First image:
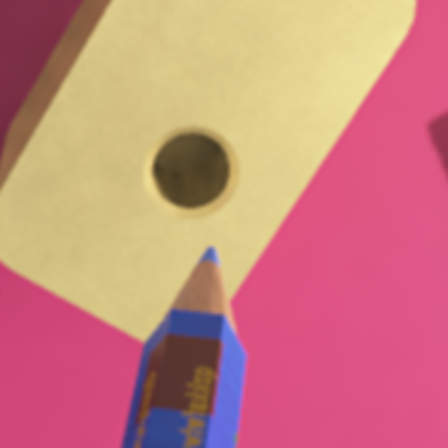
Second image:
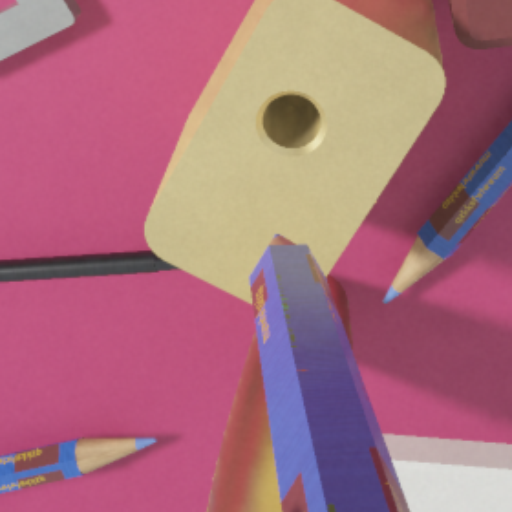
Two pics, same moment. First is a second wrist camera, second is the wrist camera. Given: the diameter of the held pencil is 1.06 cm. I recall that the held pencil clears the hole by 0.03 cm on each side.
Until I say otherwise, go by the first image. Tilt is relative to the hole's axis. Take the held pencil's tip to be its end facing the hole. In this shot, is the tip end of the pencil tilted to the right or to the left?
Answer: It's tilted to the right.
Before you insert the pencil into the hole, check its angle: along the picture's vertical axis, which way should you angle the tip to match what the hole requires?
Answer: Down
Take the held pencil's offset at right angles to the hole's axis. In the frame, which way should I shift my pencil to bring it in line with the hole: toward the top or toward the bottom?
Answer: bottom
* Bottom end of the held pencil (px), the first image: [211, 249]
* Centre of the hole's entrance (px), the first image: [191, 173]
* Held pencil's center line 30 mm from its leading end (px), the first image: [185, 403]
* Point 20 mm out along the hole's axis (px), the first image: [202, 211]
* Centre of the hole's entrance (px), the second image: [291, 124]
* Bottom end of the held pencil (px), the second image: [277, 237]
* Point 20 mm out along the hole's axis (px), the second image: [283, 168]
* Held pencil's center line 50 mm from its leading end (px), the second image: [307, 357]
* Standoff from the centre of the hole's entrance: 4.17 cm
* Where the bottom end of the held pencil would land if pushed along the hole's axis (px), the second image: [295, 131]
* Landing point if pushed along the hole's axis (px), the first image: [186, 162]
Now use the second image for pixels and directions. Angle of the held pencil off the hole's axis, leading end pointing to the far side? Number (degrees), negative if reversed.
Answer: 14
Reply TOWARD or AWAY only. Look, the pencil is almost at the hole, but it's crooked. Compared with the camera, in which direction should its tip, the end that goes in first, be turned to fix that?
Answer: TOWARD
